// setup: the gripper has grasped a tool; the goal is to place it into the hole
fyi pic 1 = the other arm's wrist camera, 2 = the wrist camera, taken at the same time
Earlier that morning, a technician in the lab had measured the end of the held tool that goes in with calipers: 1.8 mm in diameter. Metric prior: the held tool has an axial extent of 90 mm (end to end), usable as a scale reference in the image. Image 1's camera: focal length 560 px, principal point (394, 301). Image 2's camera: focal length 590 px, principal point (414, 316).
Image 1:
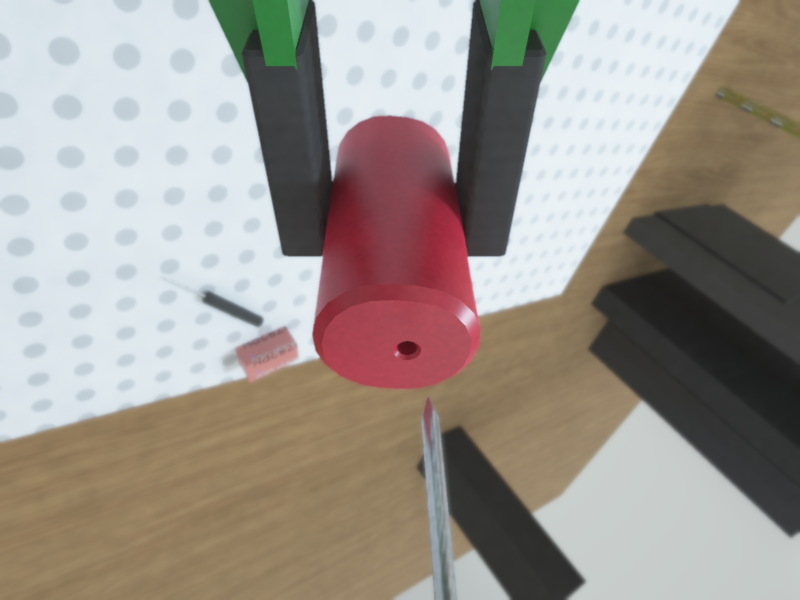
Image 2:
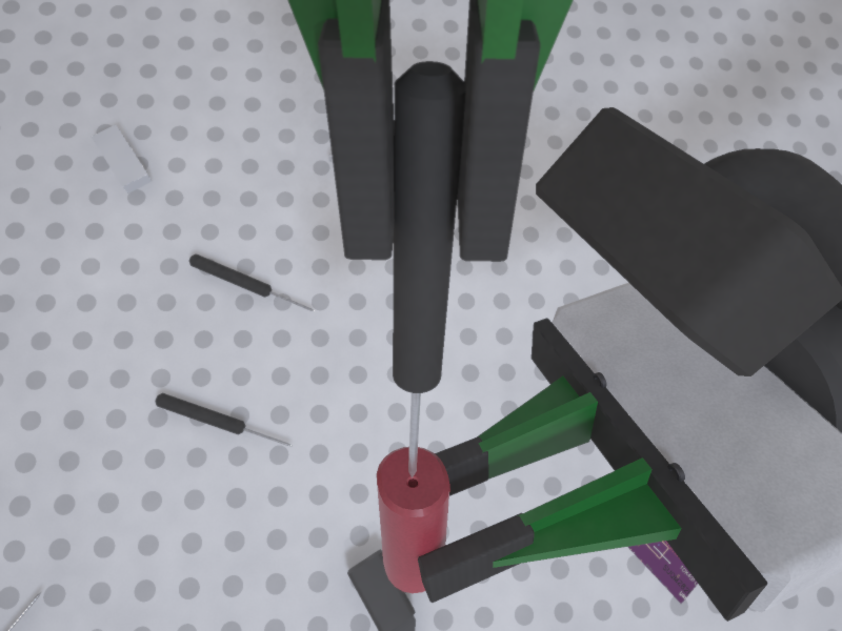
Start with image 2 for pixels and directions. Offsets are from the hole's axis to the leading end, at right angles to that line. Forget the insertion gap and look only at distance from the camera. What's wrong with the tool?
Too close to the camera.
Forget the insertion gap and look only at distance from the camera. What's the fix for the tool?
Move it away from the camera.
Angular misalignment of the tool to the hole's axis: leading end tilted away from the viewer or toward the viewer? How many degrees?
0°
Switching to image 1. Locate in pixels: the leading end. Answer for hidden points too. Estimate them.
(428, 397)
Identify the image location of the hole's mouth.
(407, 350)
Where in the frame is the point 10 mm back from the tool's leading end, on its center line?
(435, 482)
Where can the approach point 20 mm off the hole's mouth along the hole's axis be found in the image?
(413, 521)
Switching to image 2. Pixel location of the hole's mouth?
(412, 482)
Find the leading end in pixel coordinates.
(412, 477)
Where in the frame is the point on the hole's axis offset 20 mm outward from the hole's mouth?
(412, 430)
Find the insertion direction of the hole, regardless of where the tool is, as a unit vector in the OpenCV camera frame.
[0.00, 0.74, 0.68]
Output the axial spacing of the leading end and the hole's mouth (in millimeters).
5.9
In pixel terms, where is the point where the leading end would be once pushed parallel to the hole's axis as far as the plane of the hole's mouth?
(412, 491)
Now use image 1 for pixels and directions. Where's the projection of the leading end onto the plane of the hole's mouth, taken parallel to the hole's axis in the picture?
(425, 356)
